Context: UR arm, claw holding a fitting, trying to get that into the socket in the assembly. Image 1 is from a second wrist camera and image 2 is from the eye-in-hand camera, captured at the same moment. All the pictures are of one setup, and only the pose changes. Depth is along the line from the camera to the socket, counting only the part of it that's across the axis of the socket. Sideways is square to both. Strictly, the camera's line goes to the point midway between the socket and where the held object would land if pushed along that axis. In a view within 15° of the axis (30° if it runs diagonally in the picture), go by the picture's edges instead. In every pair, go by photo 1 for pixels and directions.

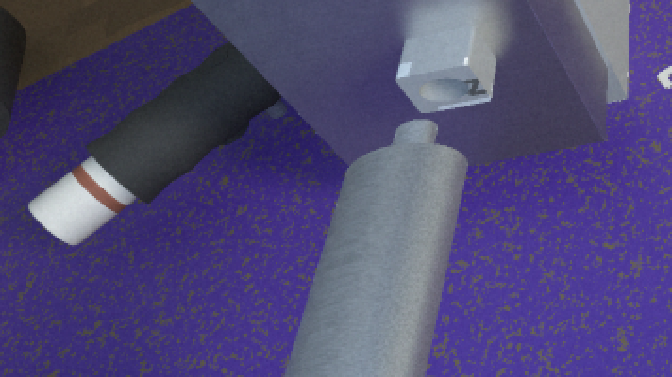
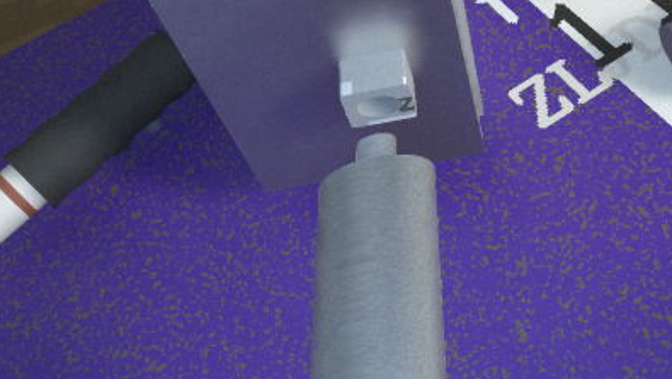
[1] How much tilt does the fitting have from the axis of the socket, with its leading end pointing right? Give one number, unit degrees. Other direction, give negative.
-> 2

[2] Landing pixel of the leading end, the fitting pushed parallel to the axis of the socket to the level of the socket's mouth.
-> x=429, y=69

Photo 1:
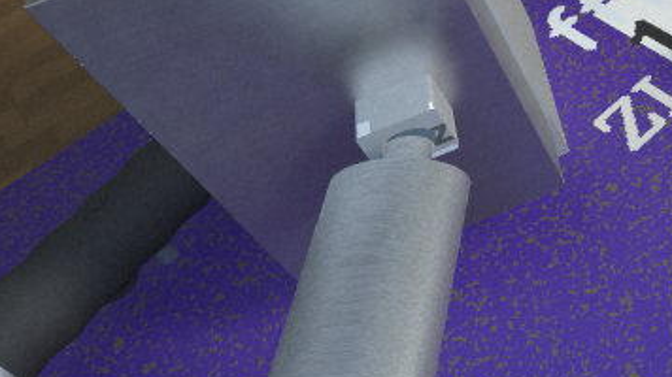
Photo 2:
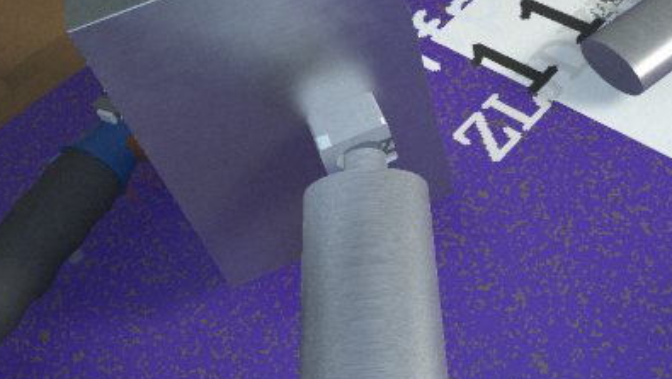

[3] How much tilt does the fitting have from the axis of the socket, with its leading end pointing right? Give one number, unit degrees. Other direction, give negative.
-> 15

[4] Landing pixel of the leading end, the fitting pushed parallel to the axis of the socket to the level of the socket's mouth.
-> x=409, y=137

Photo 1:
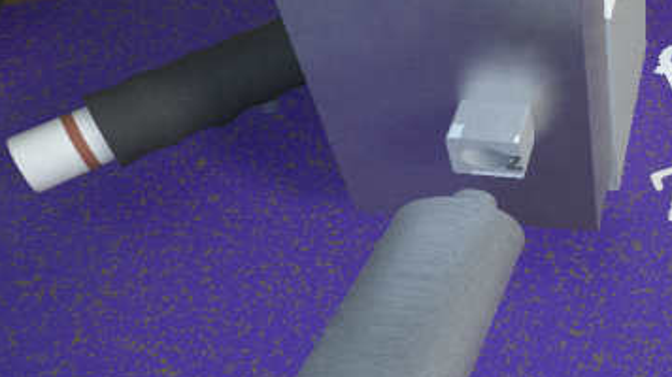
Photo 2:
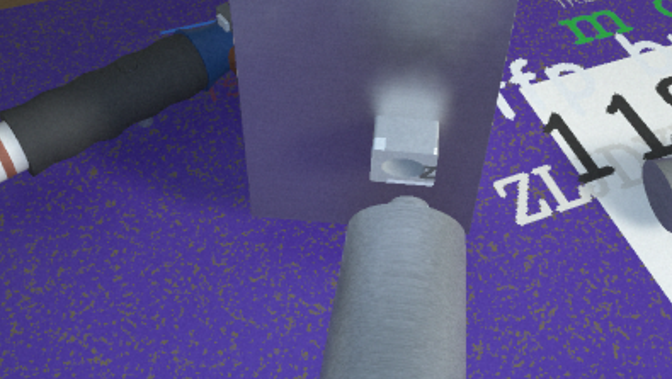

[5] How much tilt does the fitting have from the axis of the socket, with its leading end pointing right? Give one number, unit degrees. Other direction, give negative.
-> 6

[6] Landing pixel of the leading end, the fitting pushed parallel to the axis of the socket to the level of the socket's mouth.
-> x=491, y=149

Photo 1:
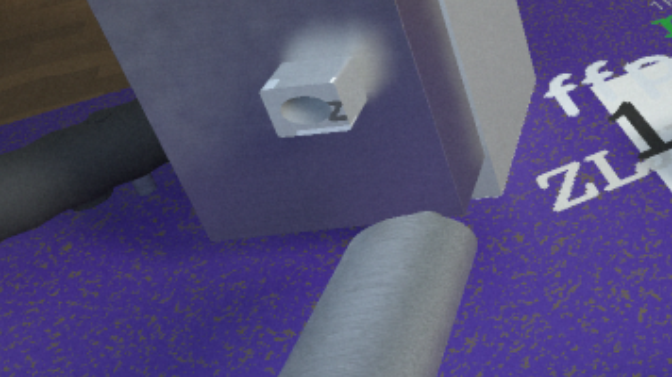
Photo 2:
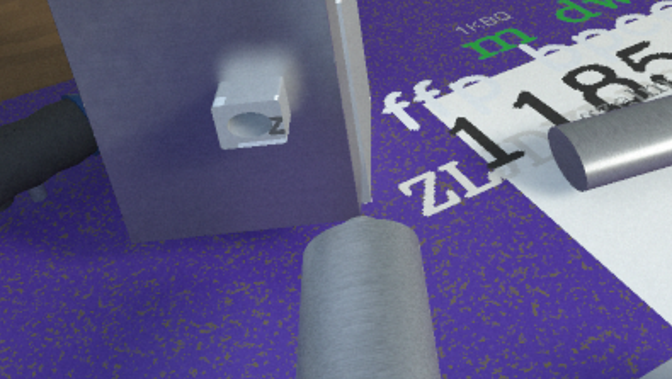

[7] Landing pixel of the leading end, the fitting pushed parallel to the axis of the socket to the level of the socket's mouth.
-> x=442, y=176

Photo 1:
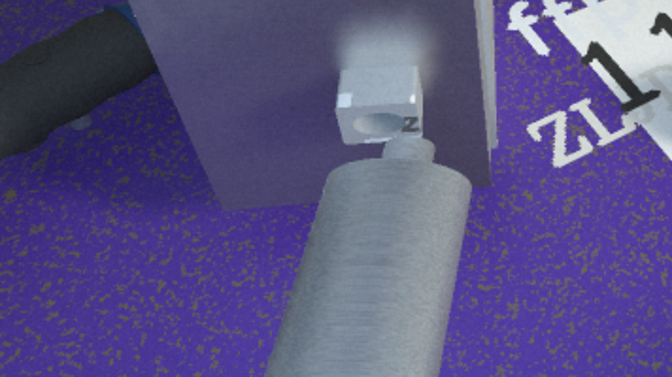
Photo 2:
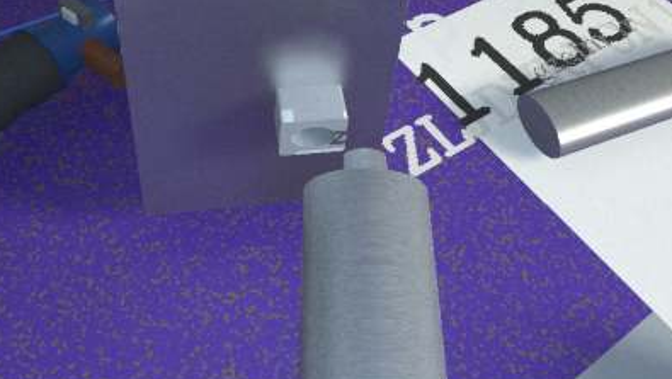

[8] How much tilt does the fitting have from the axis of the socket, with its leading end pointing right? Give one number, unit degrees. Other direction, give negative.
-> 8

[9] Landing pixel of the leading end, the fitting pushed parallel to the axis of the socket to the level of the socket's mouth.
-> x=414, y=83

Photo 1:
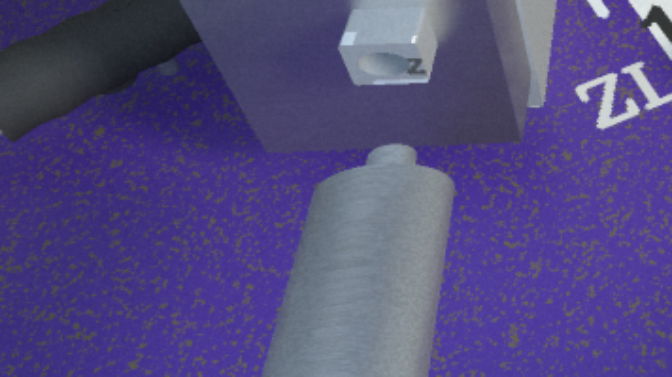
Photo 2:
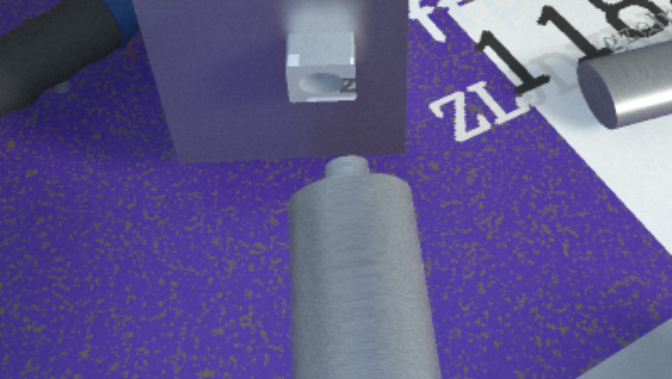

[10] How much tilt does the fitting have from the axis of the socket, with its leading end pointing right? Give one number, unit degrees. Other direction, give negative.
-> -2

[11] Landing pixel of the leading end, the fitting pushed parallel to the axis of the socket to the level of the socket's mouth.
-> x=414, y=72
